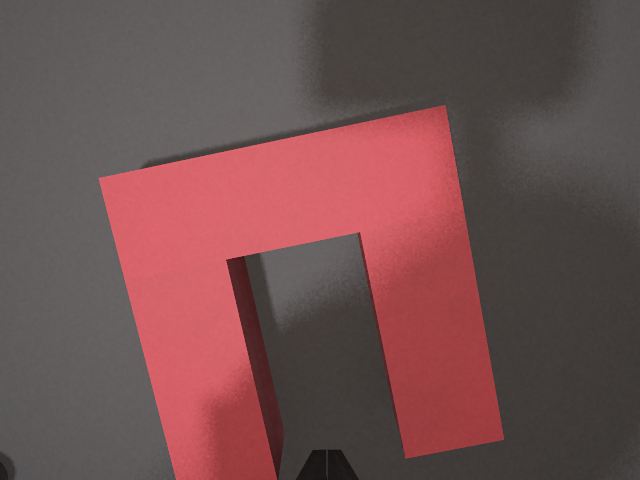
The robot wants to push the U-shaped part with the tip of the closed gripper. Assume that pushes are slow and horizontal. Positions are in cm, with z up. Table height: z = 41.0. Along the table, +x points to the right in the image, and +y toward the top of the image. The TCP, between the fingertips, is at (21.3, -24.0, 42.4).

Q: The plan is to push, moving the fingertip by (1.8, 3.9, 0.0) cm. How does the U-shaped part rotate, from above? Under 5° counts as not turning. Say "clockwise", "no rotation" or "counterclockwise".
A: counterclockwise

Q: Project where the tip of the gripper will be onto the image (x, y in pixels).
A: (406, 305)
